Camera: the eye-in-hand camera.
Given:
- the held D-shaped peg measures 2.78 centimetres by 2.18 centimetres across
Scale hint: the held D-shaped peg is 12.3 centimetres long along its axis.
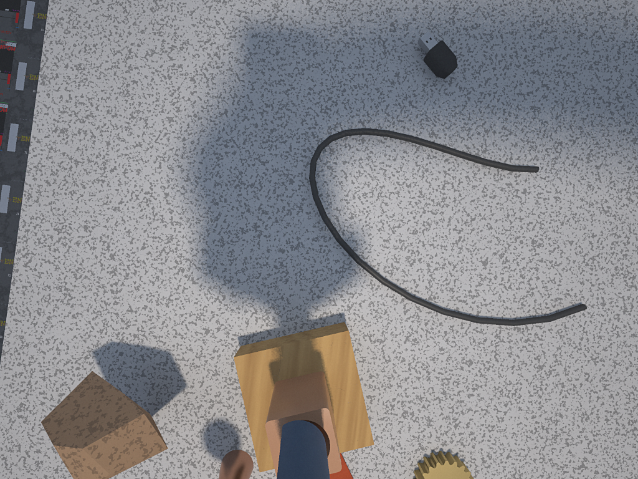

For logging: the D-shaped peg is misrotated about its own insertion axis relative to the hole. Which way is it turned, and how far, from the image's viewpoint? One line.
clockwise 13 degrees

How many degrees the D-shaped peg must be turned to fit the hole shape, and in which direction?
13° counterclockwise

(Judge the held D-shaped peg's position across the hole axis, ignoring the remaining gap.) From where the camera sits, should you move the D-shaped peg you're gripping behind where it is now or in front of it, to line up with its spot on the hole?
Behind

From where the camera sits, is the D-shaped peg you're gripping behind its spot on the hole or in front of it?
In front

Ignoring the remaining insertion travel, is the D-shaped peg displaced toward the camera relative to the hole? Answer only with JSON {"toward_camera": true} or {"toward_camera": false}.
{"toward_camera": true}

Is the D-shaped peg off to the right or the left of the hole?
It's off to the left.

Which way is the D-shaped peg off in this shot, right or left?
It's off to the left.
